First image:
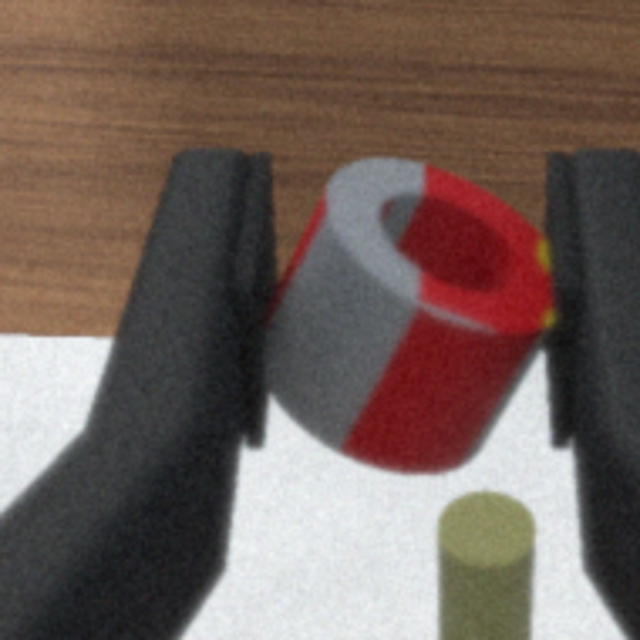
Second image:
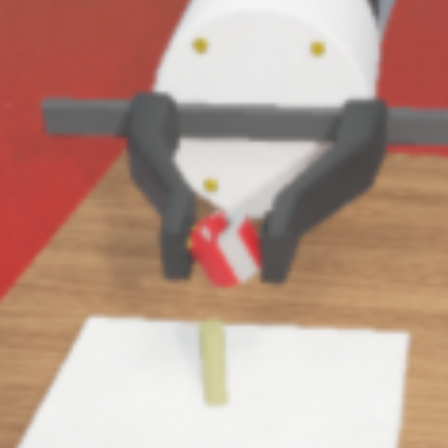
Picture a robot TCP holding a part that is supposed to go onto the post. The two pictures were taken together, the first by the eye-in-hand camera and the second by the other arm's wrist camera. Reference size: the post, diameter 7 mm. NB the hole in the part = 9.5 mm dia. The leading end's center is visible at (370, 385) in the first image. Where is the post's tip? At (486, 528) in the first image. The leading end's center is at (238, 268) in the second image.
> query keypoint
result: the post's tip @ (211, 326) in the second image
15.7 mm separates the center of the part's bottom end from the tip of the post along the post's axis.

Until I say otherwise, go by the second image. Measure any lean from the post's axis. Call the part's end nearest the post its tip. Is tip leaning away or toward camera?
away
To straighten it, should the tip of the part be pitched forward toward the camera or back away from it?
The tip should be pitched forward toward the camera.
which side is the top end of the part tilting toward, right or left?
left
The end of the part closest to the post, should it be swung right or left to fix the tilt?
It should be swung left.
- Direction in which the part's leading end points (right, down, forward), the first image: [-0.42, 0.79, 0.44]
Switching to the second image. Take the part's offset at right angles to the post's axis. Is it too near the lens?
No
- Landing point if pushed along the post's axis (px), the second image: (241, 324)
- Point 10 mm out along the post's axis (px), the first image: (488, 427)
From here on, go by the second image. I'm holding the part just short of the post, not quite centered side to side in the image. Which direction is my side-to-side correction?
Leftward.
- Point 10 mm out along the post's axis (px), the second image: (208, 291)
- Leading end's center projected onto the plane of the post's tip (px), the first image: (375, 548)
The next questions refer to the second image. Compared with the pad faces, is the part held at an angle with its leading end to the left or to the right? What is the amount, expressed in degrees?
Right, 25°
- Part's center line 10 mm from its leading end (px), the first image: (434, 268)
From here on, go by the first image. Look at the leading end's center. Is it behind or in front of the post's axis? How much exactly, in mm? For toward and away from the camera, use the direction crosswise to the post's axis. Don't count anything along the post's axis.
In front, 1.8 mm
